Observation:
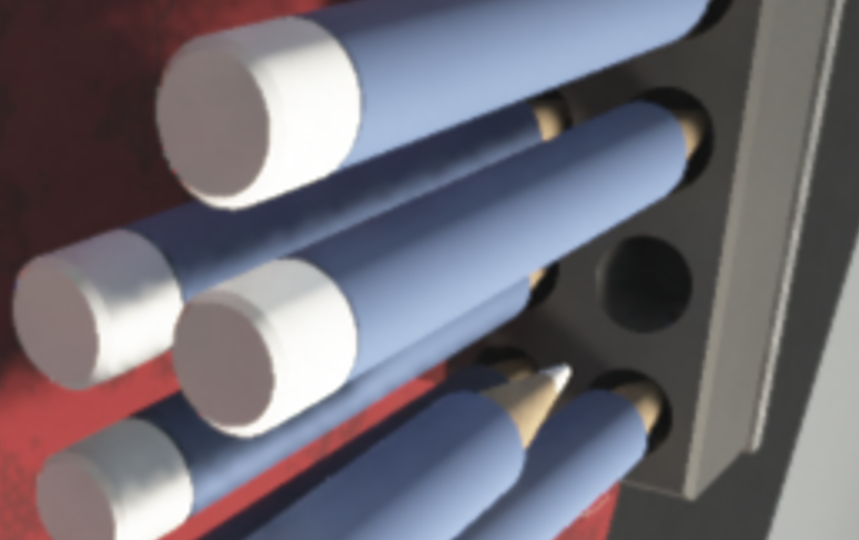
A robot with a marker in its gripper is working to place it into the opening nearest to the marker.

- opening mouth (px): [642, 285]
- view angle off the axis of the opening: 26°
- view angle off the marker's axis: 29°
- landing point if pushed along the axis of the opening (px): [652, 306]
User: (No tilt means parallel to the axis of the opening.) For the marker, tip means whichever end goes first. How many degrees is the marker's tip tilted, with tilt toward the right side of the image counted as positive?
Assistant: -2°
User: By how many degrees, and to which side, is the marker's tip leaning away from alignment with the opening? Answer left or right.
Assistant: 2 degrees, left
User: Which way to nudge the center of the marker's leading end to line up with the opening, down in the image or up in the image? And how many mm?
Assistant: up, 3.3 mm
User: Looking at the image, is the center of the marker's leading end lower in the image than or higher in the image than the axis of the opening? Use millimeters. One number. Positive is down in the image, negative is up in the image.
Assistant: +3.3
